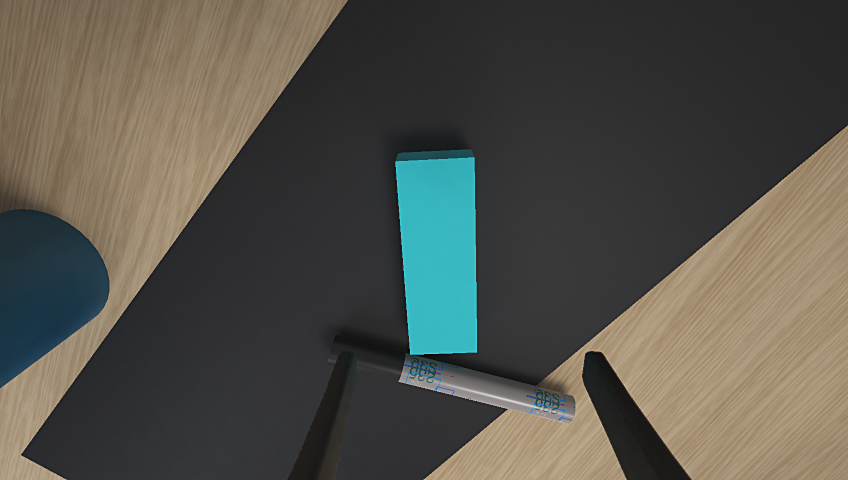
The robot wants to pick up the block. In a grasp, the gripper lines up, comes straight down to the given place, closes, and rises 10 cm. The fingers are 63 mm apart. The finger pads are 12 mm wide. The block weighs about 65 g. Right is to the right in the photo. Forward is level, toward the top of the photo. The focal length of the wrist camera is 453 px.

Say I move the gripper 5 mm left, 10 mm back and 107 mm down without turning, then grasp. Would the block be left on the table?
No.

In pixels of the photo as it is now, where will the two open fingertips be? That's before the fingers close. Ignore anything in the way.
(380, 252) and (504, 251)
